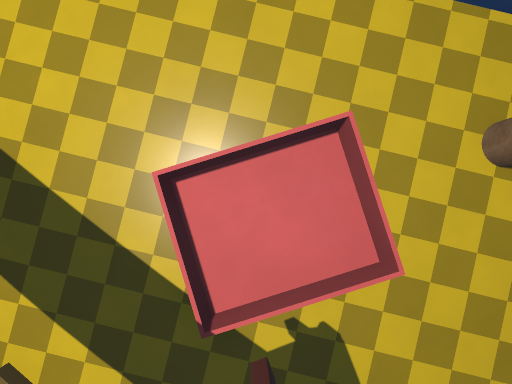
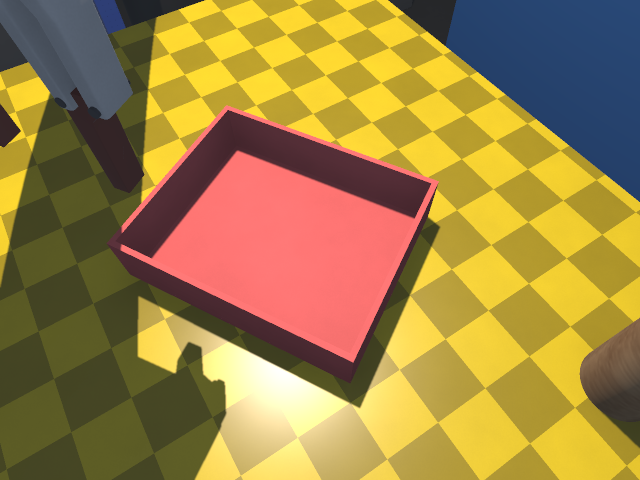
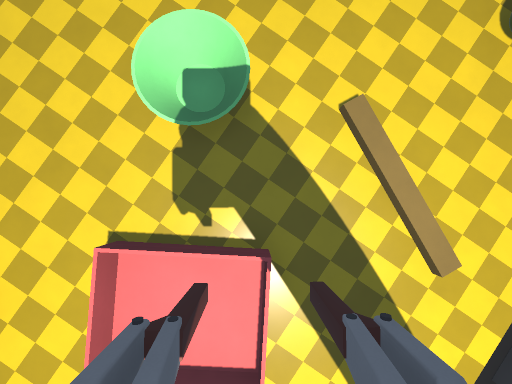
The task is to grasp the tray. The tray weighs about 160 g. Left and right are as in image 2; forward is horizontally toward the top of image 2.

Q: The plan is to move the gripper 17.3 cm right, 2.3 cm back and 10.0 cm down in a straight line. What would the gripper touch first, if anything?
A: Nothing
